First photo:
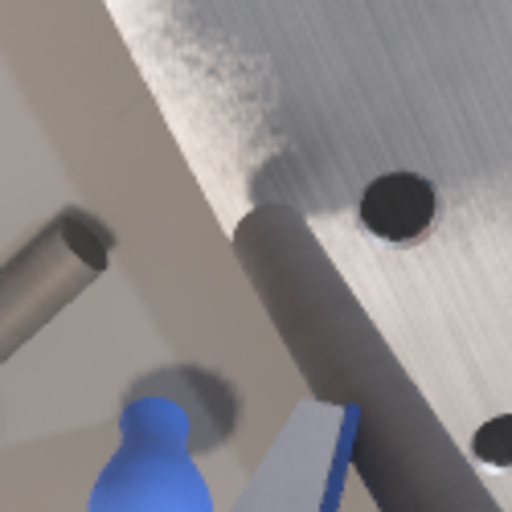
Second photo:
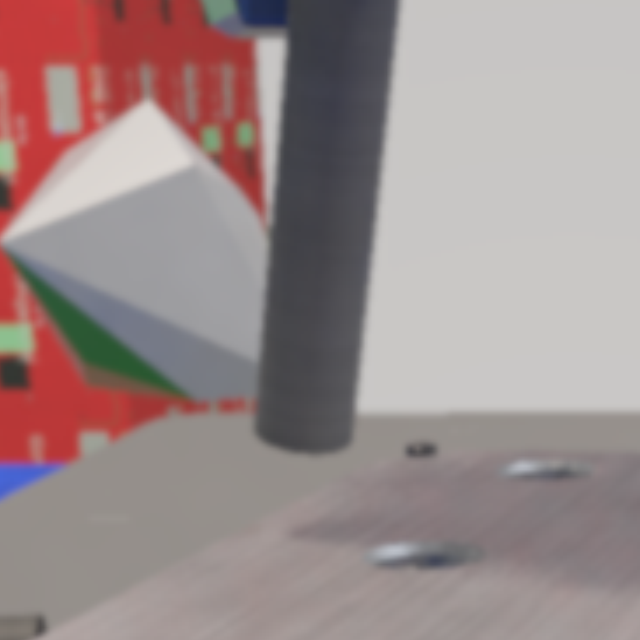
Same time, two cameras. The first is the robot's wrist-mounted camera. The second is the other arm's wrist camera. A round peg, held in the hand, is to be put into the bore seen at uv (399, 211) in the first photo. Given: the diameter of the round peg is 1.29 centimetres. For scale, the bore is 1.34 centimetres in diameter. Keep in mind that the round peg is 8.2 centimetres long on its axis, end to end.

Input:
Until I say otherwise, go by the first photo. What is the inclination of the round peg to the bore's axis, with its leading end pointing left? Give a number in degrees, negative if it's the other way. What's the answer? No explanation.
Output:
+15
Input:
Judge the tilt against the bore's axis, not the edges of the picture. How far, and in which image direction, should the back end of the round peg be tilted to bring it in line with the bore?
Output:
15° to the left
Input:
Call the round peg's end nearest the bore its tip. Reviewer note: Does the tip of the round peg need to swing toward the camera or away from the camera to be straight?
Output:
The tip needs to swing 7° away from the camera.
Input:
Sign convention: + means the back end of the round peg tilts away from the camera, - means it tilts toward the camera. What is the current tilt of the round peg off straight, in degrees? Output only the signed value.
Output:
+7
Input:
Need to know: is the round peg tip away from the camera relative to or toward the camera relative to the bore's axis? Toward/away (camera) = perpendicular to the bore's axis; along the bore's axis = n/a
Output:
toward
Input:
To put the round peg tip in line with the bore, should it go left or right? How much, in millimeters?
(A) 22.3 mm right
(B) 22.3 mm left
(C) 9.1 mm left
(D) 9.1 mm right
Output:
A
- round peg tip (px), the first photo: (269, 236)
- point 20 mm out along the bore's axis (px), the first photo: (415, 269)
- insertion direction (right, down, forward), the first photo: [-0.12, -0.36, 0.92]
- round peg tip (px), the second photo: (303, 434)
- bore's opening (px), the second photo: (425, 555)
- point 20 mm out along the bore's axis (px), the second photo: (418, 392)
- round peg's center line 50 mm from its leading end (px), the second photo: (341, 39)
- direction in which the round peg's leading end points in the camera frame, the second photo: [-0.15, 0.85, 0.50]
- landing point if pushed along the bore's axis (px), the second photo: (309, 530)
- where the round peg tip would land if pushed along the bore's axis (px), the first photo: (266, 200)
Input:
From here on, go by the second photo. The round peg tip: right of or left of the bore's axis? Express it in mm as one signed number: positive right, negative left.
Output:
-14.7
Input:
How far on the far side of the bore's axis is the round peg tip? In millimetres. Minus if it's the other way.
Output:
+18.1
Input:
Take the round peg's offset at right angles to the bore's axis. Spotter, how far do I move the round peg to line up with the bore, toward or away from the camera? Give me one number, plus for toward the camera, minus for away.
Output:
+18.1 mm
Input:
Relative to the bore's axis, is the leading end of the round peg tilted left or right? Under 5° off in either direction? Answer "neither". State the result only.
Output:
left
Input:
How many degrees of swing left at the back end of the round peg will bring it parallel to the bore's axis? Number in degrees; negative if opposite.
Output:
+9
